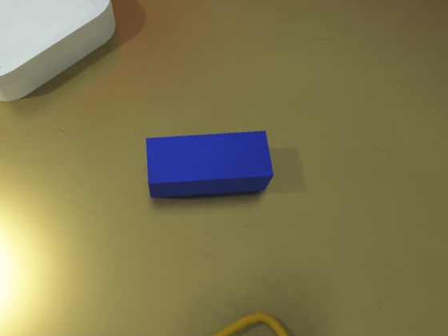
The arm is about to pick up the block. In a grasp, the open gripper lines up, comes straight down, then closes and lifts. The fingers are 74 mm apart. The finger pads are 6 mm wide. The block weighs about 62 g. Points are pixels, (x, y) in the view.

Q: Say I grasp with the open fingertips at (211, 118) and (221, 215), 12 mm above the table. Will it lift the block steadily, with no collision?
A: Yes
